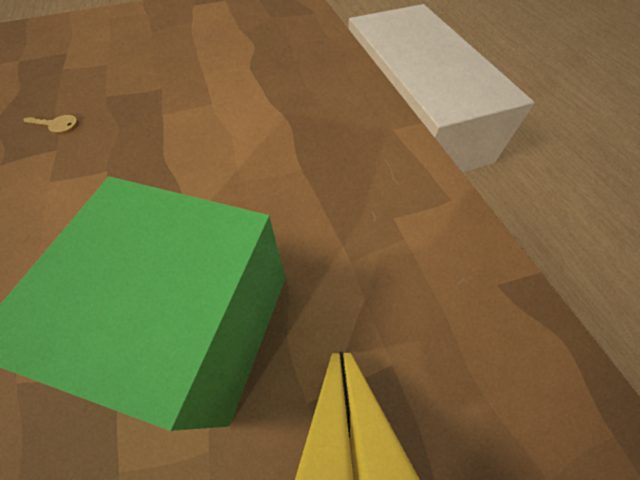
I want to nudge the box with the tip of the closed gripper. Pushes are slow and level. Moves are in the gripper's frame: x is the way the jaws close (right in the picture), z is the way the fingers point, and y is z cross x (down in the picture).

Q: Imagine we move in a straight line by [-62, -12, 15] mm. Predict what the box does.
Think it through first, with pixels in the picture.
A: The push goes from [341, 362] to [223, 327].
In the picture, it goes mostly left.
The center of mass is at [170, 304]. Projected to the push's height, it's at [187, 317].
The push's line passes through the center of mass.
Pushing left, through the center of mass, slides it with almost no turn.
Answer: It slides along with almost no turn.
